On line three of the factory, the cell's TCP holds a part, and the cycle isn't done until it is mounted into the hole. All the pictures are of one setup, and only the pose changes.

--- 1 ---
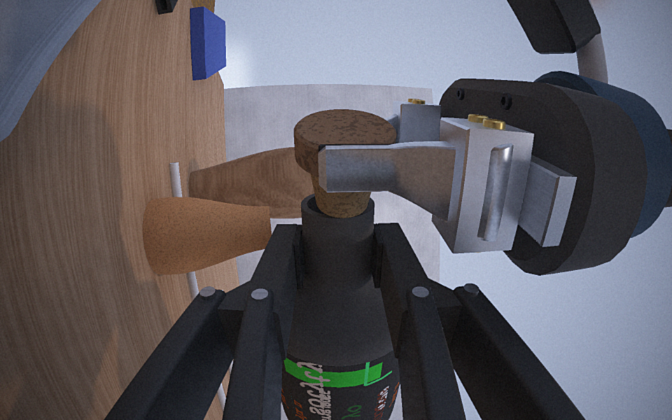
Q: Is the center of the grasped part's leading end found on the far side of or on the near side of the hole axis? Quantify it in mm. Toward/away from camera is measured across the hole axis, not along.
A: Near side, 5.2 mm
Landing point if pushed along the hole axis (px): x=342, y=208

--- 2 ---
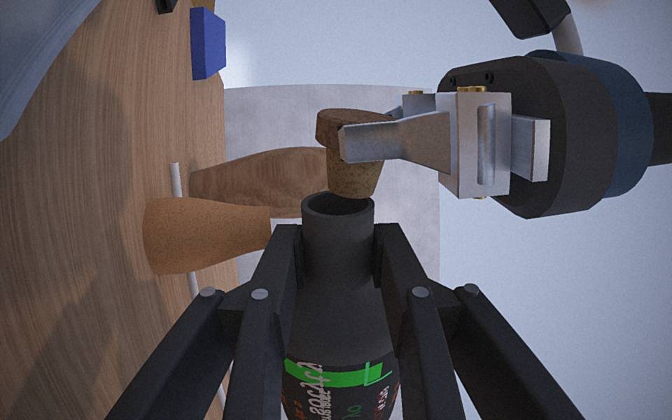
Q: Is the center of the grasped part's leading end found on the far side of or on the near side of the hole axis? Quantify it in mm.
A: Far side, 7.1 mm
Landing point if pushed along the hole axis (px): x=350, y=196

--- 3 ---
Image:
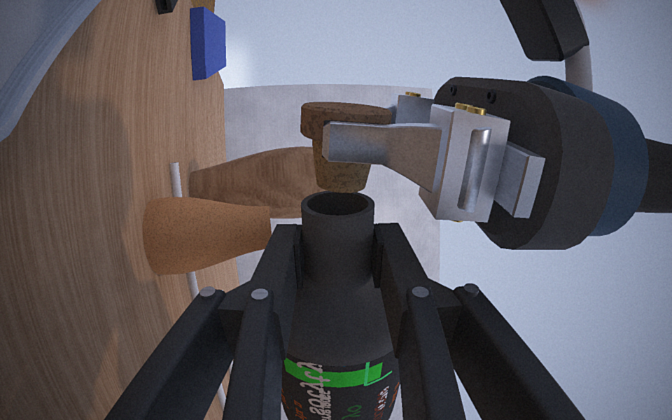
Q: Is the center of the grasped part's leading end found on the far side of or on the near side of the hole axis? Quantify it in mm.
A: Far side, 1.8 mm
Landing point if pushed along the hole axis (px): x=341, y=200

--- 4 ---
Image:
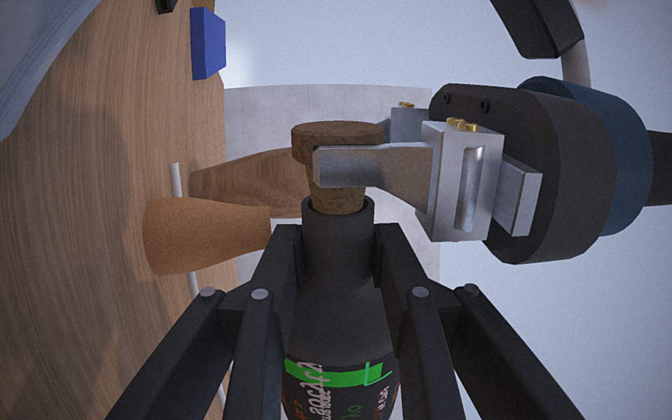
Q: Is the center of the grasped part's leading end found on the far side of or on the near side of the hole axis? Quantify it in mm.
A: Near side, 2.3 mm
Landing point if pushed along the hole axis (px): x=337, y=205

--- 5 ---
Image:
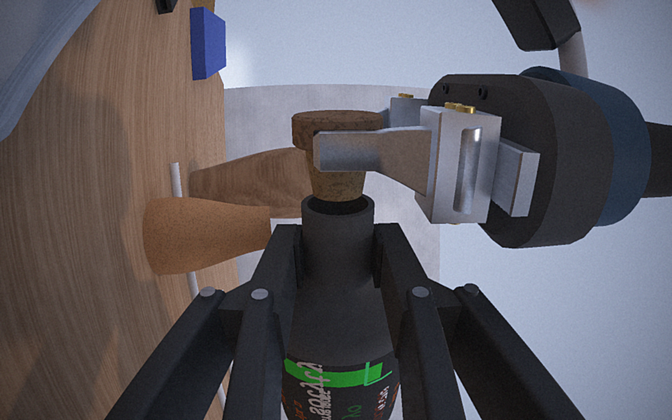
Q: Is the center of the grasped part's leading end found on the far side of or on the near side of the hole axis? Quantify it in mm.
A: 0.0 mm
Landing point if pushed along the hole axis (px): x=337, y=202

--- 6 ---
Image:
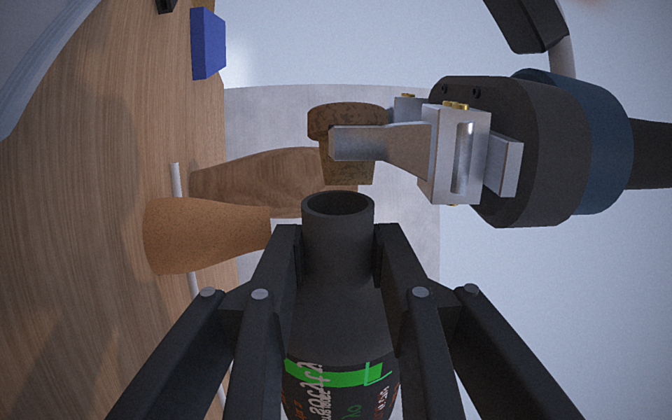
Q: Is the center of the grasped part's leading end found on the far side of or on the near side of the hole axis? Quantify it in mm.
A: Far side, 6.0 mm
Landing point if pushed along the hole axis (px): x=348, y=196

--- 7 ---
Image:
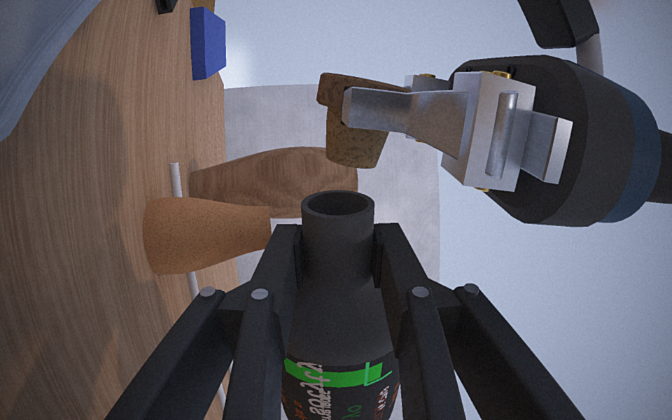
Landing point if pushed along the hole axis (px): x=350, y=202

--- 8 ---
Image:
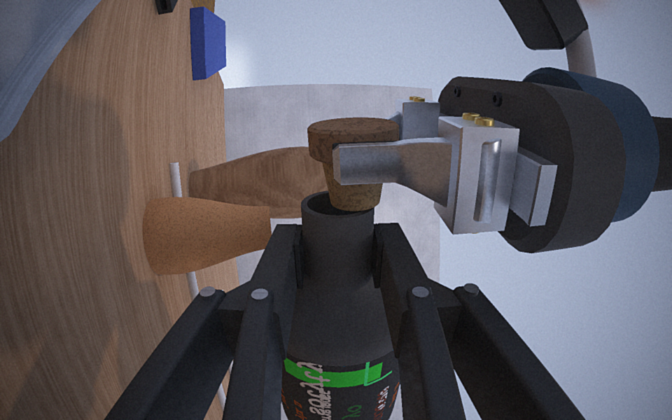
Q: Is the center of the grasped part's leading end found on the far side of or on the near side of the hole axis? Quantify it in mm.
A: Near side, 0.1 mm
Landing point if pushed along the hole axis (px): x=355, y=202
